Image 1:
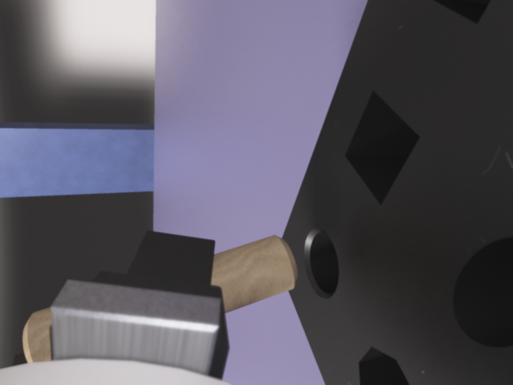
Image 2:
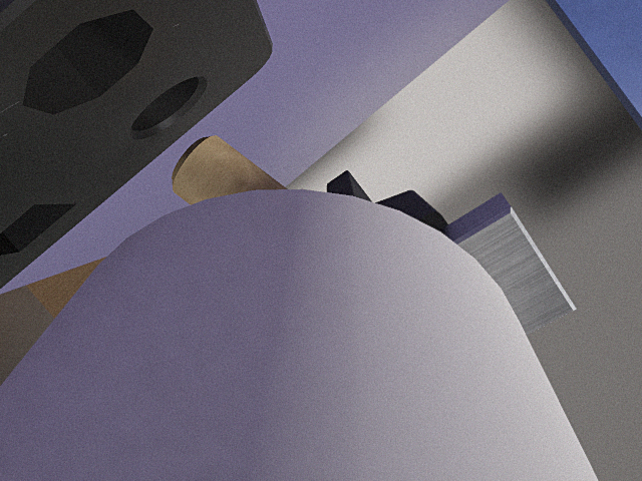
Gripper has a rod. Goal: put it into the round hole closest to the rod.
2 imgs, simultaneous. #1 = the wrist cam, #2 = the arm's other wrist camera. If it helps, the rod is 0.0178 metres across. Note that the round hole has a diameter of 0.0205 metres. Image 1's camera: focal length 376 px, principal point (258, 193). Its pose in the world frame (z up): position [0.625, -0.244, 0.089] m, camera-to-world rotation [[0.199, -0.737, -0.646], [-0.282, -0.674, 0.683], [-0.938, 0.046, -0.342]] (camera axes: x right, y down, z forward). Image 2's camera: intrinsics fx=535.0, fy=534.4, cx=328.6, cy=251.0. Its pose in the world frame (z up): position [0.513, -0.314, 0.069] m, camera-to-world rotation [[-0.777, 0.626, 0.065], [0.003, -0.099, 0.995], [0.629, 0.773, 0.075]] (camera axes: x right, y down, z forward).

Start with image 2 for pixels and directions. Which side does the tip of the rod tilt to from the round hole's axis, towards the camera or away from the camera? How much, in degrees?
6 deg away

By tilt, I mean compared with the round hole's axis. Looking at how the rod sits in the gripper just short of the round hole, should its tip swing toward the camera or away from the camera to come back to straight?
Its tip should swing 6° toward the camera.
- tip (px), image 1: (288, 259)
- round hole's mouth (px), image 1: (320, 263)
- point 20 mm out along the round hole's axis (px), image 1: (264, 270)
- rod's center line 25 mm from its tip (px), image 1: (213, 285)
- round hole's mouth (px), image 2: (169, 108)
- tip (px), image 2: (190, 160)
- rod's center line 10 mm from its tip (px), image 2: (222, 184)
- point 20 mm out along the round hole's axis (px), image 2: (221, 172)
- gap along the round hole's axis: 12.8 mm
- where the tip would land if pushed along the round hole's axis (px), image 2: (156, 119)
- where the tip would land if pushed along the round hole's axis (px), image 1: (323, 255)

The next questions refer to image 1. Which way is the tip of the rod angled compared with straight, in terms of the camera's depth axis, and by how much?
Toward the camera, 9°

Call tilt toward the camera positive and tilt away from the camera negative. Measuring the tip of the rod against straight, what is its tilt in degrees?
+9°
